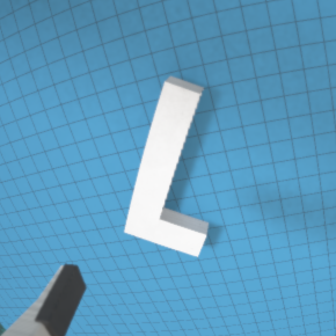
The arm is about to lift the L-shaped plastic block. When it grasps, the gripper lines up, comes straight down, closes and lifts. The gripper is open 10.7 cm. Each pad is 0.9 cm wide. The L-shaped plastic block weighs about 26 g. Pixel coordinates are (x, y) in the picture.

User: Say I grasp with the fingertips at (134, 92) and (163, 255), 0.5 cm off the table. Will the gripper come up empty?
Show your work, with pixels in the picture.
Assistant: Way in: clear.
The fingers overlap it by 0.8 cm from their tips.
They meet a corner or a slope.
That's too steep for friction to hold.
Answer: Yes.
